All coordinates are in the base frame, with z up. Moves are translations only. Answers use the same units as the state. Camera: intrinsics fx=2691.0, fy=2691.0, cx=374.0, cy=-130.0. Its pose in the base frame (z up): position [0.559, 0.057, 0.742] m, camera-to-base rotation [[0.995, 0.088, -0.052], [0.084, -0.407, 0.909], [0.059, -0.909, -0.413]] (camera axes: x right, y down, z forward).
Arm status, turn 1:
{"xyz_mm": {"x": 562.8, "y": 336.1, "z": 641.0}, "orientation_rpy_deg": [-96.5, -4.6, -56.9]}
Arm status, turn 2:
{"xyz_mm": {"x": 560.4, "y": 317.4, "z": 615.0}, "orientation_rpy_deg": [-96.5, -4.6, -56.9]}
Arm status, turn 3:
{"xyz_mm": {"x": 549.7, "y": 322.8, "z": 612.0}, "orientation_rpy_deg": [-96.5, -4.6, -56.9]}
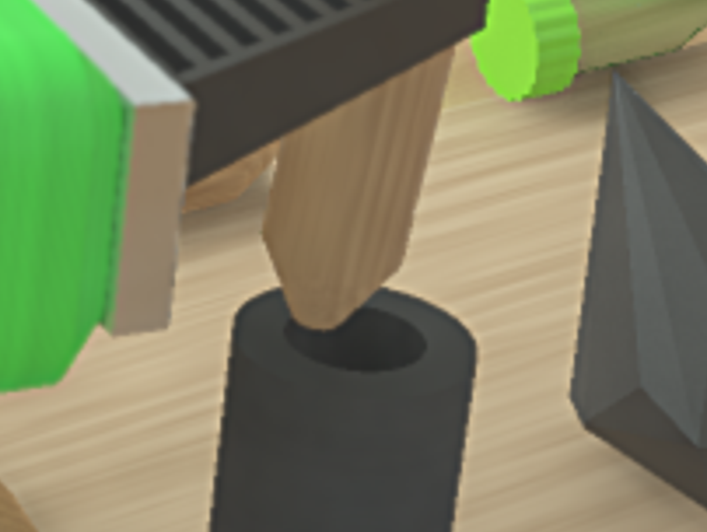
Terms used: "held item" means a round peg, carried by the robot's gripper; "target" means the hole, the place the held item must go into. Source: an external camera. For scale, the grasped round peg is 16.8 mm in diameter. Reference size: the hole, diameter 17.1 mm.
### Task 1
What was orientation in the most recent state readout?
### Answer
[-96.5, -4.6, -56.9]
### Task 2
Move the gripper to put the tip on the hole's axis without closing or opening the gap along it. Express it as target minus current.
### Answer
{"x": 4.8, "y": 4.3, "z": -0.8}
